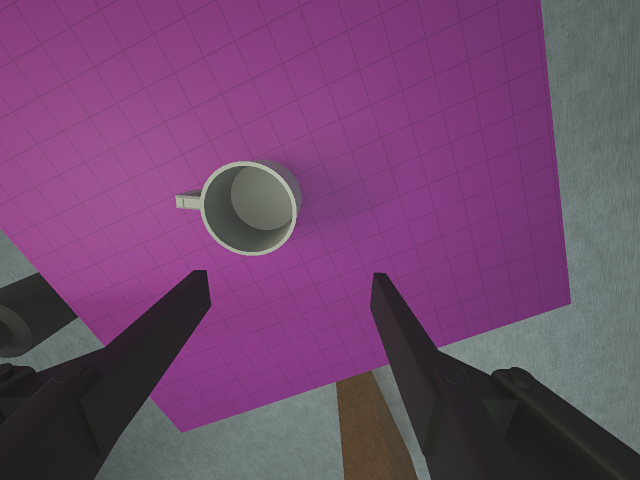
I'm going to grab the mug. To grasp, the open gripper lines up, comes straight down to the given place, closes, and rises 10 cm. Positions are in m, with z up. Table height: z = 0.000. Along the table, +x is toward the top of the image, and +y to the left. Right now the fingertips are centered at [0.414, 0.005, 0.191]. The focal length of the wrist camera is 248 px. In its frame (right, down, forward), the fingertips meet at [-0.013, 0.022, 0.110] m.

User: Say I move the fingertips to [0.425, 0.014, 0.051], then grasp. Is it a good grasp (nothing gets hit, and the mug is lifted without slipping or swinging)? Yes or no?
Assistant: Yes

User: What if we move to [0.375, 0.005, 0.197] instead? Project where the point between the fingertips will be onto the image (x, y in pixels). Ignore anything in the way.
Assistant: [292, 368]

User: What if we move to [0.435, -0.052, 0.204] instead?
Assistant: [441, 254]

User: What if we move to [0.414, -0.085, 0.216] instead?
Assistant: [537, 323]

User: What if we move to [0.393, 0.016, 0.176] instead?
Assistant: [275, 309]
